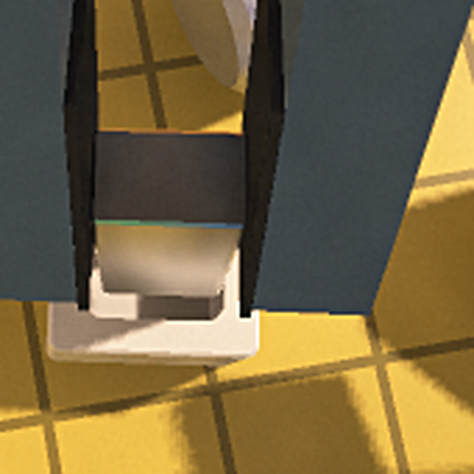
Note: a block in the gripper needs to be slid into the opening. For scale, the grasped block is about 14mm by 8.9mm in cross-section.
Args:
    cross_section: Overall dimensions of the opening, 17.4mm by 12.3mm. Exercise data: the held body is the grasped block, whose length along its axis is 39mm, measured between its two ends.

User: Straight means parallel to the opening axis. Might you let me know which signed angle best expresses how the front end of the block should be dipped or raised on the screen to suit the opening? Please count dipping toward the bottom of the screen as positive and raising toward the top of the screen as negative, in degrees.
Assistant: -2.7°
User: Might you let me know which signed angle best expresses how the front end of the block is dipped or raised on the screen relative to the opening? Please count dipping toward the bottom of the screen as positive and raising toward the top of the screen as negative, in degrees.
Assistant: +2.7°
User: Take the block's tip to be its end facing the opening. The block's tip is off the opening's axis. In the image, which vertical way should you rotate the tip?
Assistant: Up
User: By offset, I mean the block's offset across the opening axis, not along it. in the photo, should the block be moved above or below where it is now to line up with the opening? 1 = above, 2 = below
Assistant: 2
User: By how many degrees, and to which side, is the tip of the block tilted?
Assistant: 5.0° to the right
